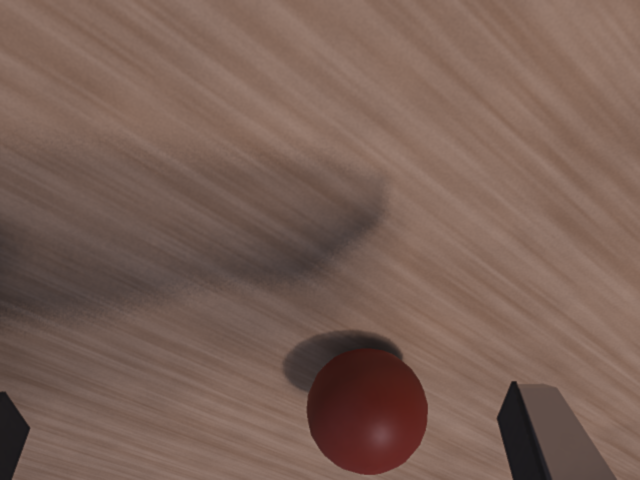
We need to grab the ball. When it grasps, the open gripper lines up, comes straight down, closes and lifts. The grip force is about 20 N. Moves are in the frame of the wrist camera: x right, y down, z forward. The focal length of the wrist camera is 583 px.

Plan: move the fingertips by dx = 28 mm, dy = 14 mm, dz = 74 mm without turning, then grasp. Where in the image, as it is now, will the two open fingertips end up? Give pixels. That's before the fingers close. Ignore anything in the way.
[224, 386] and [517, 381]

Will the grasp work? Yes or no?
No

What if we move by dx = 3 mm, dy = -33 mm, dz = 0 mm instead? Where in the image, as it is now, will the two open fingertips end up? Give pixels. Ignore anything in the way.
[36, 239] and [520, 231]

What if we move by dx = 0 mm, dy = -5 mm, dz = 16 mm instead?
[55, 368] and [481, 359]
